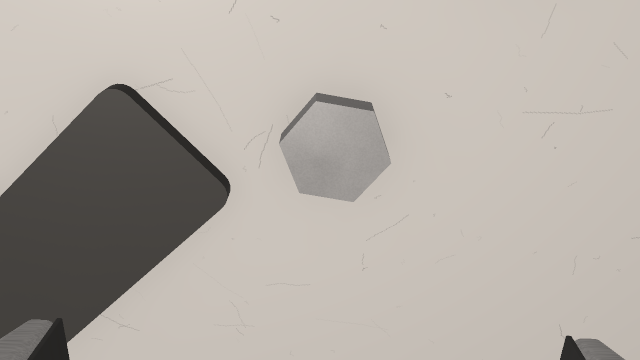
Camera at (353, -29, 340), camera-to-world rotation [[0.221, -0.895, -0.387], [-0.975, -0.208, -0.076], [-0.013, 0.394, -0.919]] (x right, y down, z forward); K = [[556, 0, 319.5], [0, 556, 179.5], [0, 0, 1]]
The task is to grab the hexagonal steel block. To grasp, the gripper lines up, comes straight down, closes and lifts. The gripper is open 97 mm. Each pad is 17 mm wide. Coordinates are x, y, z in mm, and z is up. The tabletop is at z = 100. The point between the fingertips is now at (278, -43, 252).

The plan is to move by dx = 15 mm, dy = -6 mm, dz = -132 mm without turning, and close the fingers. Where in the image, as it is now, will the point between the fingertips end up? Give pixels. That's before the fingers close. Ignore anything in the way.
(342, 110)

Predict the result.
The fingers miss it, and close on air.

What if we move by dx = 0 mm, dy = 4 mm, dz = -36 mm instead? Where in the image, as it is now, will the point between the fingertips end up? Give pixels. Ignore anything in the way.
(301, 260)

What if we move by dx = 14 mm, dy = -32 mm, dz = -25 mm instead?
(460, 264)

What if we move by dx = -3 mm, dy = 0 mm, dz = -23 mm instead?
(311, 303)

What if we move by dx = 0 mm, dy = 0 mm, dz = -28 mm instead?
(315, 281)

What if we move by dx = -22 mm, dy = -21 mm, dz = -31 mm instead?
(373, 356)
